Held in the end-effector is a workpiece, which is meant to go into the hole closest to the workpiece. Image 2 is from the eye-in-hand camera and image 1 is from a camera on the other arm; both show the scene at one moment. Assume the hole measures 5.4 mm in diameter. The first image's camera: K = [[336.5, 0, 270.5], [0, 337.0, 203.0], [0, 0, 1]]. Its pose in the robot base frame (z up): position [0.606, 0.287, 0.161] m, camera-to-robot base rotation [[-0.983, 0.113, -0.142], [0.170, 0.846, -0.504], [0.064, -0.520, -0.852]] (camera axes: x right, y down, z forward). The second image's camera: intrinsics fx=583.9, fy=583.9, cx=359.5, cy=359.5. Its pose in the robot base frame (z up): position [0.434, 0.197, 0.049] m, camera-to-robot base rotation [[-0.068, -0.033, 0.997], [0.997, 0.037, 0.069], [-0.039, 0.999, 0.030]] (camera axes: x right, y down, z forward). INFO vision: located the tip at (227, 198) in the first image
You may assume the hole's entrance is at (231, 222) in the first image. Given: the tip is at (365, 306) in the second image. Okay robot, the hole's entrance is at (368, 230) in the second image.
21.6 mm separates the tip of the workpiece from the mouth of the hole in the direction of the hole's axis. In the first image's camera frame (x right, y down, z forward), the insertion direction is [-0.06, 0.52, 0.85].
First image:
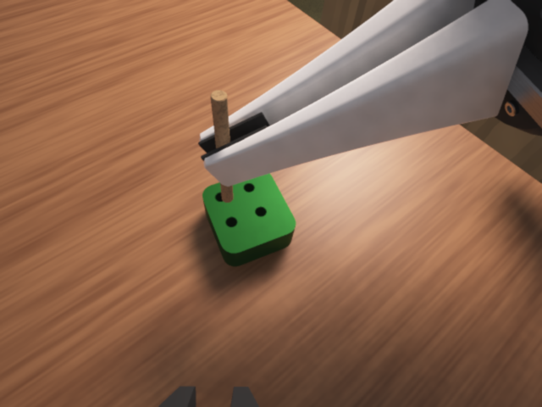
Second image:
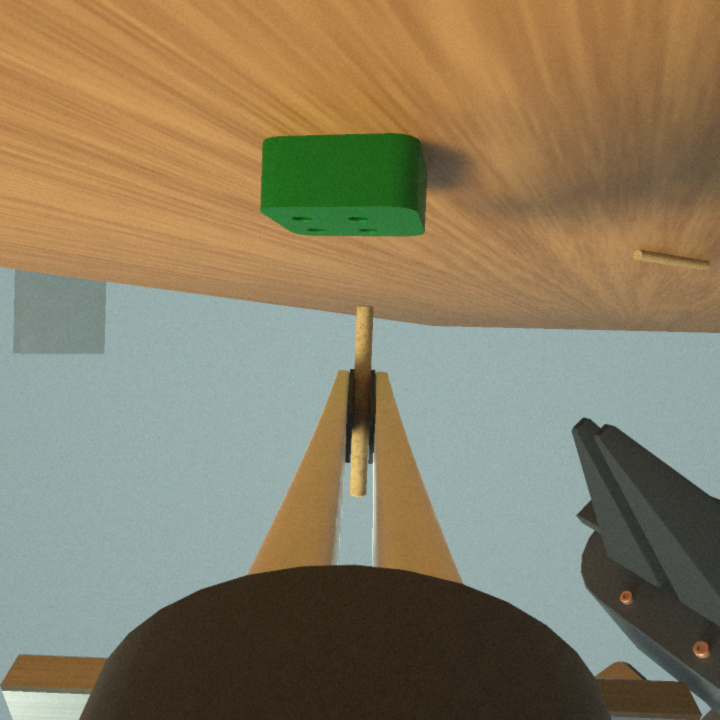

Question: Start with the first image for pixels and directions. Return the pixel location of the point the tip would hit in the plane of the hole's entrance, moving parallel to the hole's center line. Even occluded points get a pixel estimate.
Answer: (229, 222)
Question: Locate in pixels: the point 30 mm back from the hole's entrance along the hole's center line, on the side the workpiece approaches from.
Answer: (228, 187)
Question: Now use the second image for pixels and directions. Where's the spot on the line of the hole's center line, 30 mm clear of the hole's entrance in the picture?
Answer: (364, 334)
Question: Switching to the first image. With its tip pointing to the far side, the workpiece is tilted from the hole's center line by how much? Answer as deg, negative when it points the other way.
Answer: 0.0
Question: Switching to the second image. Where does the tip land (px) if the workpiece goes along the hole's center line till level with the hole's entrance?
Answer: (368, 231)
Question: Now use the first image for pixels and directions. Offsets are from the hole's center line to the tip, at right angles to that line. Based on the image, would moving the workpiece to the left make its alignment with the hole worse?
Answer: Yes
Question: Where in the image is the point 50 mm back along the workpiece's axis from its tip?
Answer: (219, 109)
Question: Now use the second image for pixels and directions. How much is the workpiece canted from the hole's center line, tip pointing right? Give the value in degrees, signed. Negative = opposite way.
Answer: 0.0
